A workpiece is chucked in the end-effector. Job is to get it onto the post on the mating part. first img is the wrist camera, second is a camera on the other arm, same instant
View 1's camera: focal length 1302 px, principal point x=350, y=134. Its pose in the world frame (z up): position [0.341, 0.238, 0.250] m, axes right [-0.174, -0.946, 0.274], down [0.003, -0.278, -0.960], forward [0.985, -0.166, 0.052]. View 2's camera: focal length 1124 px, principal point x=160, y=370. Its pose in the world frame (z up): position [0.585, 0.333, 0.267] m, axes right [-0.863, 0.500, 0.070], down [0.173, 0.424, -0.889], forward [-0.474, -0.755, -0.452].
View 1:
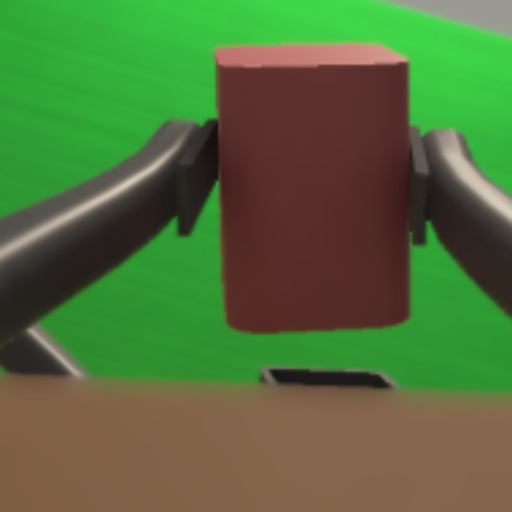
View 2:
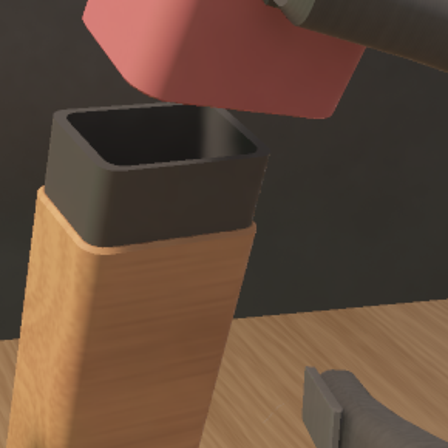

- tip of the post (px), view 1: x=336, y=386
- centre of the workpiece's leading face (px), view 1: x=310, y=295
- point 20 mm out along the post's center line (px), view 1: x=347, y=230
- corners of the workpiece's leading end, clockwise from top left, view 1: x=220, y=269, x=378, y=262, x=417, y=327, x=226, y=336
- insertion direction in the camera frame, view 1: [-0.07, 1.00, -0.02]
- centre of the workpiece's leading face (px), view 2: x=209, y=66
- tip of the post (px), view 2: x=162, y=133
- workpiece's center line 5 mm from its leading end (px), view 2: x=224, y=31
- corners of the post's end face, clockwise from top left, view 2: x=47, y=110, x=213, y=99, x=277, y=155, x=103, y=172
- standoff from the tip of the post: 11.7 mm
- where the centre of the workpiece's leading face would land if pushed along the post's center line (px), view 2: x=192, y=147
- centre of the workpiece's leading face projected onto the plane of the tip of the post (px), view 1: x=303, y=388
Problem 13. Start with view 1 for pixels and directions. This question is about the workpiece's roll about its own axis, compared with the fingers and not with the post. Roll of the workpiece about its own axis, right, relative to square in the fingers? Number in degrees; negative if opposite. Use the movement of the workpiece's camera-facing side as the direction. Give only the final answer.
7
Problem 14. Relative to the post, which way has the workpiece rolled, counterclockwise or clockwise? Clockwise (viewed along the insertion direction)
clockwise
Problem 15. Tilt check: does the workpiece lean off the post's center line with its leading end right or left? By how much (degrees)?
5 degrees right
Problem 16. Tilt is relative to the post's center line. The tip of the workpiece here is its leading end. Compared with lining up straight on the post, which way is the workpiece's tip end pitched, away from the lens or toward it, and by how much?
Away from the lens, 9°
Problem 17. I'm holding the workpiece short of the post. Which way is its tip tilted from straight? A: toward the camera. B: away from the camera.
B
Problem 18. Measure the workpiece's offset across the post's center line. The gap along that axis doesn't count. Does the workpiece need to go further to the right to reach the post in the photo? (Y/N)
Y
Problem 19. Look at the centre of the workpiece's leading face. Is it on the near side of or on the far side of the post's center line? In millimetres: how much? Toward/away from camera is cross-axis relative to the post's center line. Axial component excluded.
2.9 mm to the near side
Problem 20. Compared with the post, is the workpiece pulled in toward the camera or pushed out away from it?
Pulled in
